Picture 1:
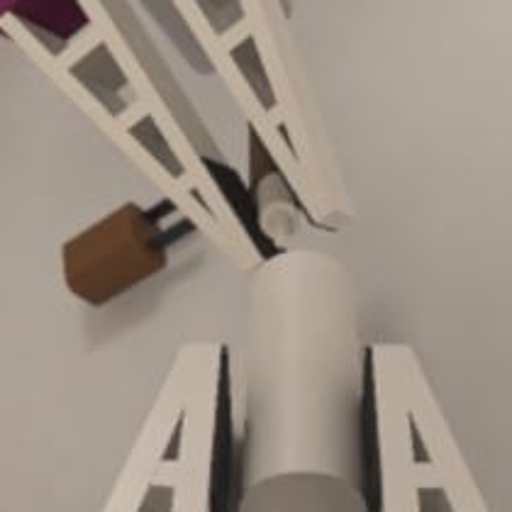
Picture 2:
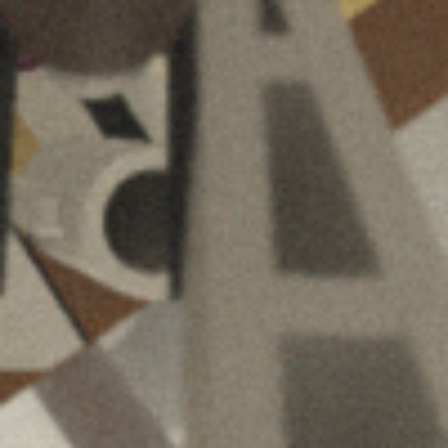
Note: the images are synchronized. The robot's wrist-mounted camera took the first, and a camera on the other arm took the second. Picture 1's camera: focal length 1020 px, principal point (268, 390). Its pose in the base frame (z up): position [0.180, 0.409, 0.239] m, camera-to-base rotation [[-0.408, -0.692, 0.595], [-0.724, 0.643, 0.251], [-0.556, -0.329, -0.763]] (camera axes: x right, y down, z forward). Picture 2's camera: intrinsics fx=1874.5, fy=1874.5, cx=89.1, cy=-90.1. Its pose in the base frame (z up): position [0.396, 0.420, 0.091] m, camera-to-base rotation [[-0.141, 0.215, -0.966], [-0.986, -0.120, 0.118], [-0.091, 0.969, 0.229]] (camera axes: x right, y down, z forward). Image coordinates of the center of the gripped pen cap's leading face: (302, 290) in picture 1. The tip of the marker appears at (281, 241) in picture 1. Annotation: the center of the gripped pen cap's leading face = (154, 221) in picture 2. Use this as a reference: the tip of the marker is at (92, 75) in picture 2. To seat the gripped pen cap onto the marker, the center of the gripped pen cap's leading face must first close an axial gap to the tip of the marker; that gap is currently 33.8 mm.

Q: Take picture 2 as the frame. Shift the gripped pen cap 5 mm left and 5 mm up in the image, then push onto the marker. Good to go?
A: No. Swing the gripped pen cap's back end 10 deg right and 11 deg down in the image, pivoting on its leading end. Then make that move, and guide it straight on.
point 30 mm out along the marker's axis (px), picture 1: (288, 327)
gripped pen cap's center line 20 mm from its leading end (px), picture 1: (302, 408)
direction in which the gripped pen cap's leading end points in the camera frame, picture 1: [0.02, -0.69, 0.72]
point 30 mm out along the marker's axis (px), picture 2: (90, 153)
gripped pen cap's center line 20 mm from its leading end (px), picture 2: (105, 206)
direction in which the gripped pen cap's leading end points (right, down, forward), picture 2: [0.18, -0.10, -0.98]
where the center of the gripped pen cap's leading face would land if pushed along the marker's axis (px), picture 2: (174, 151)
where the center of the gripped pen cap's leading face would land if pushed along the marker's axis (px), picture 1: (292, 197)

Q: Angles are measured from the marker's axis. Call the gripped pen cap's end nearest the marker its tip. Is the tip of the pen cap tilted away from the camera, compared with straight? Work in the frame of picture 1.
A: No

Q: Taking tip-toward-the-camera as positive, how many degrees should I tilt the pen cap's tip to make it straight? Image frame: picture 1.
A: -14 degrees
